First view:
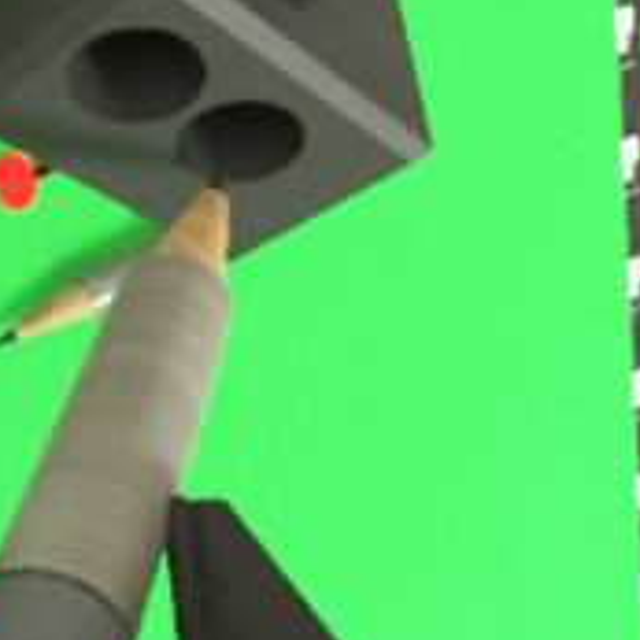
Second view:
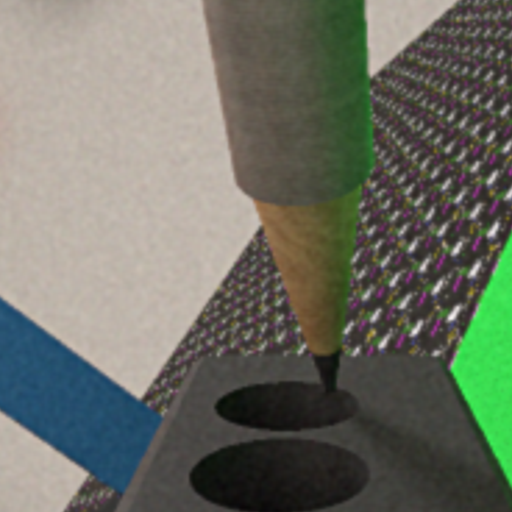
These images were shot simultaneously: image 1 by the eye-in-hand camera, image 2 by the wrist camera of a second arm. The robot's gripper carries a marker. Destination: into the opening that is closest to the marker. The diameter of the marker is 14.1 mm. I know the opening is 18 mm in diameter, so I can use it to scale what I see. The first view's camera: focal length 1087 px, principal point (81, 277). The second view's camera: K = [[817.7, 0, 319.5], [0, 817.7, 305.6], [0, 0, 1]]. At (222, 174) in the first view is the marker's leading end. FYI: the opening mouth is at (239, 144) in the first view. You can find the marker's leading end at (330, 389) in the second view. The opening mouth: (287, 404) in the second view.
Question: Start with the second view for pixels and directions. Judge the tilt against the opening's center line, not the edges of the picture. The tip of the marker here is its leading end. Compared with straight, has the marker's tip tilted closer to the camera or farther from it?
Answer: Farther from the camera.
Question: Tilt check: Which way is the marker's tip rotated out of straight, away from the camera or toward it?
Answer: The tip is rotated 28° away from the camera.
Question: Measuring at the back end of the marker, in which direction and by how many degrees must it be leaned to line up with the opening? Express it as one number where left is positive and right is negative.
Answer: -6°
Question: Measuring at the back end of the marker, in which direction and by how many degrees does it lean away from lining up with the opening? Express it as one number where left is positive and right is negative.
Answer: +6°
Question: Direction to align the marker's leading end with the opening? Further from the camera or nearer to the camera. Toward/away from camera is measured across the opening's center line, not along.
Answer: Nearer
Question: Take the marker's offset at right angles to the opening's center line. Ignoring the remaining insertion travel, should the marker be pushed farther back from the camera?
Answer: No.
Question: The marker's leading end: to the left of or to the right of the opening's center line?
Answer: Right
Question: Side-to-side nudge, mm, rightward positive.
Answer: -5.3 mm
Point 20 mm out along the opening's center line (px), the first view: (253, 265)
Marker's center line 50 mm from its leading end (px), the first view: (139, 398)
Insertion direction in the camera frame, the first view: [-0.01, -0.85, 0.53]
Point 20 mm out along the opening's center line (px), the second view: (286, 243)
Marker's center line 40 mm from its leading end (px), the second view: (295, 96)
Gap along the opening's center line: 1.2 mm
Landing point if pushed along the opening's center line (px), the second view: (330, 398)
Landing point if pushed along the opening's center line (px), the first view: (221, 168)
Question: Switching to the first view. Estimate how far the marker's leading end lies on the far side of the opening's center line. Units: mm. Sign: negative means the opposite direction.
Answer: 4.9
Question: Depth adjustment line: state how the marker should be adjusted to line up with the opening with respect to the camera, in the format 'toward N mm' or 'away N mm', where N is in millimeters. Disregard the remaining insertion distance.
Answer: toward 4.9 mm
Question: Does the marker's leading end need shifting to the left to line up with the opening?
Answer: No
